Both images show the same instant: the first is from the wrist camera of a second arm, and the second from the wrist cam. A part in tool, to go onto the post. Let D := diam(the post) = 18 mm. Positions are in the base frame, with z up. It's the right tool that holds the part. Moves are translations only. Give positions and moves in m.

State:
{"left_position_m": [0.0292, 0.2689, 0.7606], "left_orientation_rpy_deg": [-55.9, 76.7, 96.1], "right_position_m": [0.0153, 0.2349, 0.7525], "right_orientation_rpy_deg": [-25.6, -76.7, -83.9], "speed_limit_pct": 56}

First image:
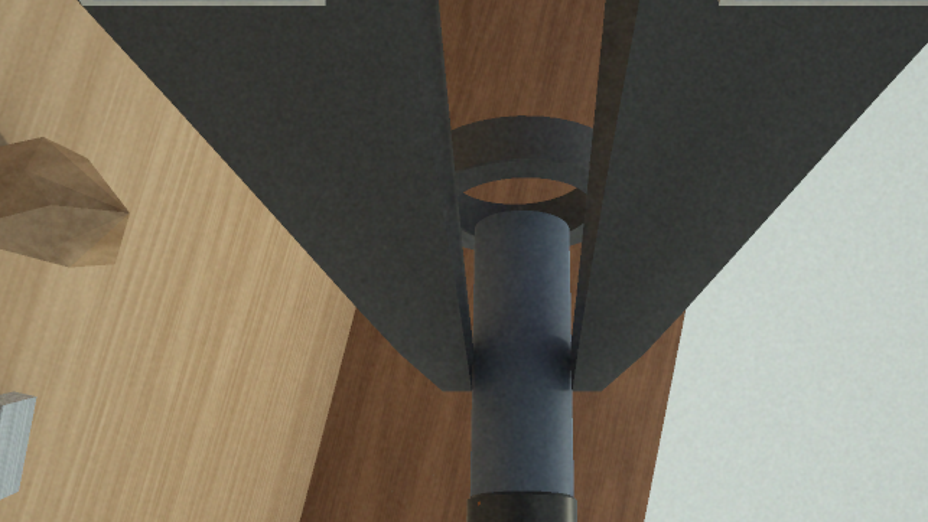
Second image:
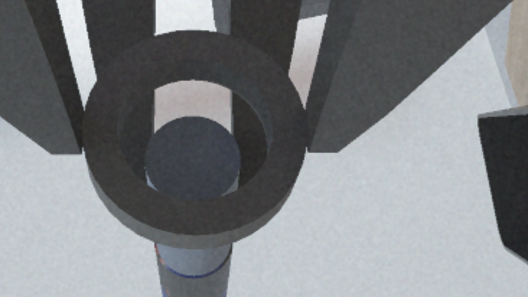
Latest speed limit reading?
56%
